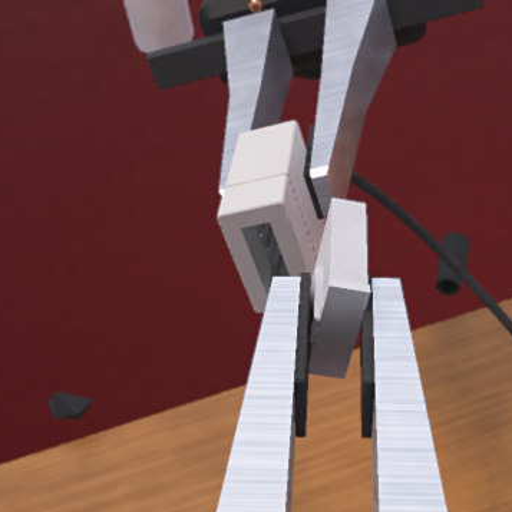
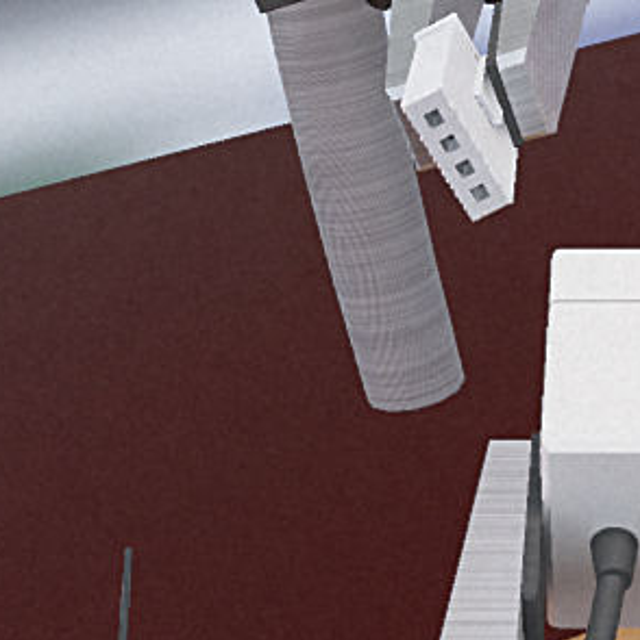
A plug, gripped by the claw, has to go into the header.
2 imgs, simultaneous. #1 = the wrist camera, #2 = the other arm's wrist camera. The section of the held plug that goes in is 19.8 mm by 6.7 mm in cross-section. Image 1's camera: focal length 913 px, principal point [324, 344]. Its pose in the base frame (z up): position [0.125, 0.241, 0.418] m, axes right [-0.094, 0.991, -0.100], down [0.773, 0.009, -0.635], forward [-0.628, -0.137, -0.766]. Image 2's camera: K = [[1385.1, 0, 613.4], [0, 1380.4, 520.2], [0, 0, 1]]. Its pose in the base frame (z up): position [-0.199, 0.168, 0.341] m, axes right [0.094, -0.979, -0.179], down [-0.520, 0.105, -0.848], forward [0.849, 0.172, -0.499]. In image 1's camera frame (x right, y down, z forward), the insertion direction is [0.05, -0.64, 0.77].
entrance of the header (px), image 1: [268, 260]
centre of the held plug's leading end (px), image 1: [338, 240]
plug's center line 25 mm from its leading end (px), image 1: [337, 322]
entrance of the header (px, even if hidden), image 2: [614, 340]
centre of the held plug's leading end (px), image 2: [457, 156]
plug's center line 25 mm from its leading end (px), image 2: [468, 90]
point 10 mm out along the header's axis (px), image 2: [614, 301]
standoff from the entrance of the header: 23.2 mm
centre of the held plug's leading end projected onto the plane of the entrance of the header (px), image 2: [442, 239]
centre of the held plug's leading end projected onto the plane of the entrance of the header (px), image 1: [342, 182]
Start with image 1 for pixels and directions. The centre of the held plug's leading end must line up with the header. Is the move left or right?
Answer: left
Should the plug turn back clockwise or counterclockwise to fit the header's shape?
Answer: counterclockwise
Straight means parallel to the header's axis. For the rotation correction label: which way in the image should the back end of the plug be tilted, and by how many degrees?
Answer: Left, 2.2°
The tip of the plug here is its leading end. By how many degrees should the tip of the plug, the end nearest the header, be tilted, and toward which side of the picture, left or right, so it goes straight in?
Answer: 2.2° to the right
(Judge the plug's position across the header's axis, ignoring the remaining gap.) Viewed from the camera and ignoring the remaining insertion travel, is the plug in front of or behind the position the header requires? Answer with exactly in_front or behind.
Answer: in_front
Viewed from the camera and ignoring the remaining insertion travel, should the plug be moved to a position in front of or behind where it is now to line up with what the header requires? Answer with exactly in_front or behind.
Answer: behind
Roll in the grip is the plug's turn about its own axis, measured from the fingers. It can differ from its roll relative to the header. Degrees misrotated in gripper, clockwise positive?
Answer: +10.9°
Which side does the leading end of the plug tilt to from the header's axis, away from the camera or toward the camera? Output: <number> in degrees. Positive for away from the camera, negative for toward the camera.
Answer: -2.7
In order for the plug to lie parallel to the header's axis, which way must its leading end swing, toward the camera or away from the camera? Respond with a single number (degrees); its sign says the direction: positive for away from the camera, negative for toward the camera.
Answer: 2.7
